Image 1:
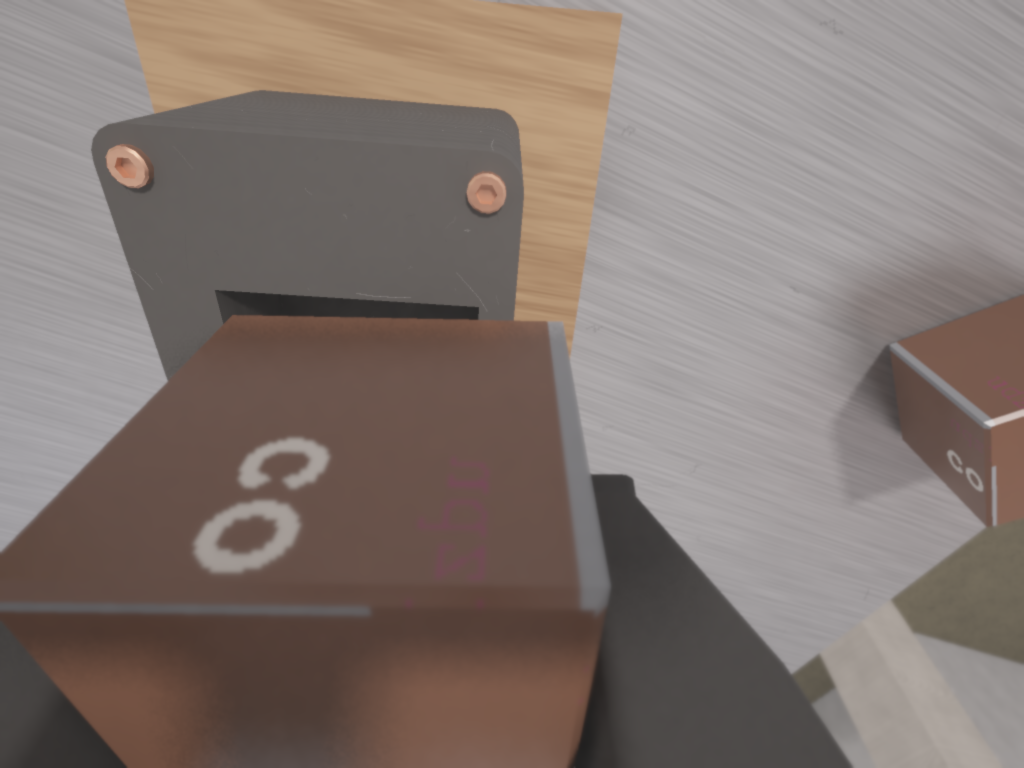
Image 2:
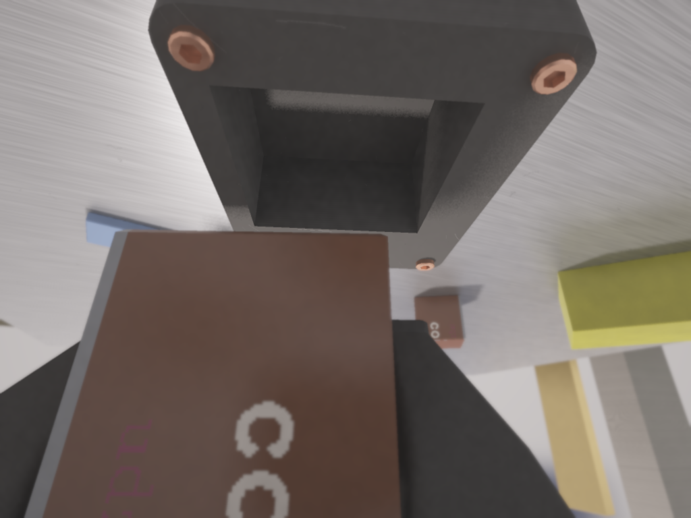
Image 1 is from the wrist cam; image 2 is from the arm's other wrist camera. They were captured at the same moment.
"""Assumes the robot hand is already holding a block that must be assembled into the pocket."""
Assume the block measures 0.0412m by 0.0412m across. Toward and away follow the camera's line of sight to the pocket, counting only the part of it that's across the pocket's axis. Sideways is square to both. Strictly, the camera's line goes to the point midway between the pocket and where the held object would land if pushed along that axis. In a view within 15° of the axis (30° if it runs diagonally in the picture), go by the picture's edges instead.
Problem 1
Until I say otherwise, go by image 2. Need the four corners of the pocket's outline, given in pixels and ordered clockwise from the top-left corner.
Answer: (208, 85), (485, 103), (417, 233), (254, 226)

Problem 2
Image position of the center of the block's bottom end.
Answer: (274, 278)

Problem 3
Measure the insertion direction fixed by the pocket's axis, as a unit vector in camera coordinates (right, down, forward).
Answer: [0.01, -0.91, 0.42]

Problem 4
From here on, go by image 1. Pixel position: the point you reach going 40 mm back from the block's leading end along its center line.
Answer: (341, 741)

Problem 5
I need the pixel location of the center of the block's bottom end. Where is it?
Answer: (412, 440)

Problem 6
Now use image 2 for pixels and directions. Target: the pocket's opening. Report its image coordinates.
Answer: (341, 179)

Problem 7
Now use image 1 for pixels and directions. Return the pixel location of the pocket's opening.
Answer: (359, 404)

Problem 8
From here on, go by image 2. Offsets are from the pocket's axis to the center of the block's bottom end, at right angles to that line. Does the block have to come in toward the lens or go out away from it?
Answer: in

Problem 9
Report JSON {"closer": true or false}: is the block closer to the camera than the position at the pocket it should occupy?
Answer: {"closer": false}

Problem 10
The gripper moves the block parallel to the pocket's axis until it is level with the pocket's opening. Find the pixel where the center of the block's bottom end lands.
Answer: (282, 199)

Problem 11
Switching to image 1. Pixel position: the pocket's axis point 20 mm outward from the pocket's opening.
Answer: (328, 480)

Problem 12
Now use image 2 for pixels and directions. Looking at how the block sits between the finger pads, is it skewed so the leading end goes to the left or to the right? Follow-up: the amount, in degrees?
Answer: 0 degrees

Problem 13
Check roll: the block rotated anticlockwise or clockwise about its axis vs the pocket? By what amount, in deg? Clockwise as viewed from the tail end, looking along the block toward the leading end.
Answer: Anticlockwise, 3 degrees

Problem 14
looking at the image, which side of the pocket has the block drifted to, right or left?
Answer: left

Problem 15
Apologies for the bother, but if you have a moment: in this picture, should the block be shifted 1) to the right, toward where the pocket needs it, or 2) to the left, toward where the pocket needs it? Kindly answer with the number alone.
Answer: 1

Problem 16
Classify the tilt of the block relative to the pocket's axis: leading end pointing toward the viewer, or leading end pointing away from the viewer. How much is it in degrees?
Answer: 0 degrees

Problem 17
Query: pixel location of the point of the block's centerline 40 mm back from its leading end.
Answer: (251, 513)

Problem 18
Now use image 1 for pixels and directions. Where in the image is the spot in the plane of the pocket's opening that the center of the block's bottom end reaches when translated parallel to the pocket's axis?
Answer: (429, 371)

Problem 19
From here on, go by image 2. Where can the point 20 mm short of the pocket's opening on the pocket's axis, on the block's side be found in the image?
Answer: (340, 267)
